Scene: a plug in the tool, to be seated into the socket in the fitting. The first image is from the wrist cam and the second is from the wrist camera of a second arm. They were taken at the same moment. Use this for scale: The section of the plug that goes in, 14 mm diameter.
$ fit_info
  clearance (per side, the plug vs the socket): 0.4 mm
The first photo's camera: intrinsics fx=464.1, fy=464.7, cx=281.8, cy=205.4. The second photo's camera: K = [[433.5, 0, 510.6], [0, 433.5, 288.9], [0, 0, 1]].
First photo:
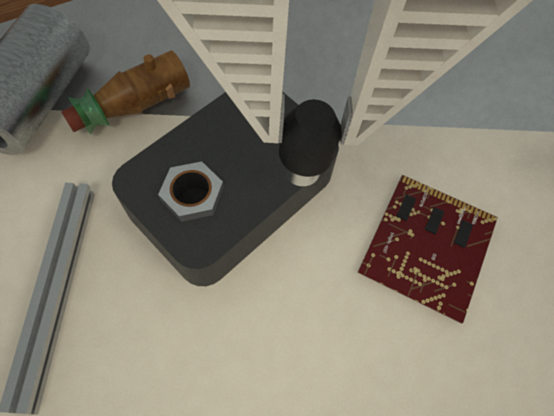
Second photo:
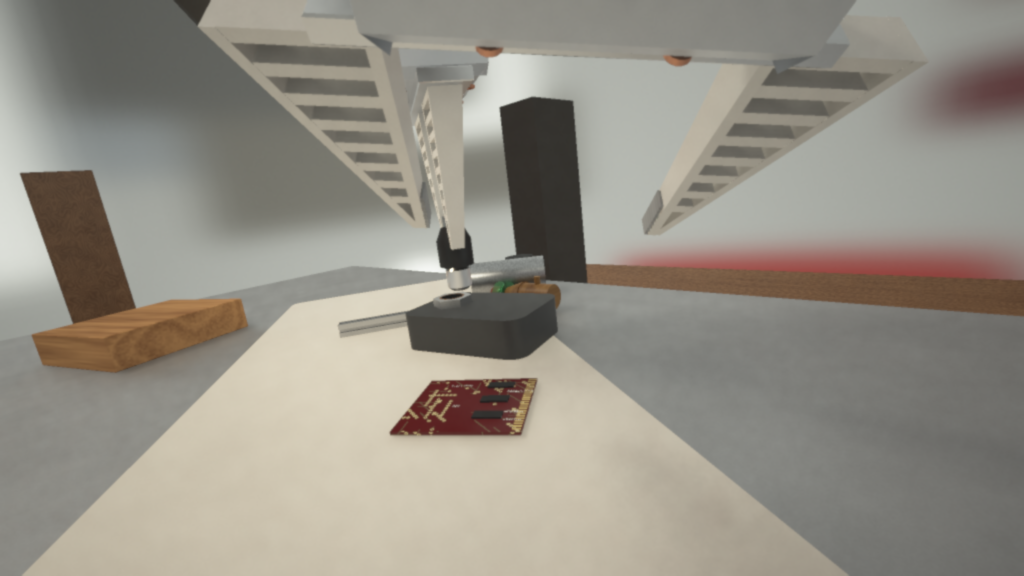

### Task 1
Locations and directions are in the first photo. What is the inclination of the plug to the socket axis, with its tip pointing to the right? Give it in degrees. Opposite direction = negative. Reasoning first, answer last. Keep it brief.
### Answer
Tip at [301, 172]
30 mm back along its center line: [313, 125]
If it were straight, that would be at [308, 125]
The difference has a component of 4.3 px to the right
At about 3.07 px/mm, that's 4.3 / 3.07 = 1.4 mm
Its rear end leans asin(1.4 / 30) = 3° that way, so its tip points to the left
Answer: -3
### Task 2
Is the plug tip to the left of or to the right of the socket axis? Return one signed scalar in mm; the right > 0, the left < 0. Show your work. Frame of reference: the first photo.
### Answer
Tip at [301, 172], socket at [190, 188]
Gap along the axis ≈ 13.4 mm
Pushed straight in, it lands at [298, 189]
Its miss has a component of 107.2 px to the right
Scale that way ≈ 2.48 px/mm
Offset = 107.2 / 2.48 = 43.2 mm
Answer: +43.2
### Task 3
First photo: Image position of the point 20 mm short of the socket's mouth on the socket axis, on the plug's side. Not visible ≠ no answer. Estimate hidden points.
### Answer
[183, 161]
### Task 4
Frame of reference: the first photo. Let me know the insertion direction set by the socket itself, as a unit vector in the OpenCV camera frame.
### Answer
[-0.05, 0.44, 0.90]
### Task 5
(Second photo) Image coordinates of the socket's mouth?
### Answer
[452, 296]
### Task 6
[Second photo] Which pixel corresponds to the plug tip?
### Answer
[460, 288]
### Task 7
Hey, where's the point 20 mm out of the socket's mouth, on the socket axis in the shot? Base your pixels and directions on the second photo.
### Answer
[447, 267]
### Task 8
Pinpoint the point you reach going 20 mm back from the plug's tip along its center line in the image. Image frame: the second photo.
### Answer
[455, 254]
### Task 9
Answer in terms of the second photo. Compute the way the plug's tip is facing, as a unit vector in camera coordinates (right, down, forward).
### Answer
[0.10, 0.96, 0.26]
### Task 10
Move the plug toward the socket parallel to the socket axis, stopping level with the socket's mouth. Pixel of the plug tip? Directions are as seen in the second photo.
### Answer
[463, 310]
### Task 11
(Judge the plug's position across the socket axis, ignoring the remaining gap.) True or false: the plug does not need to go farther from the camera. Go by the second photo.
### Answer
False
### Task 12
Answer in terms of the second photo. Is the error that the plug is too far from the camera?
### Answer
No
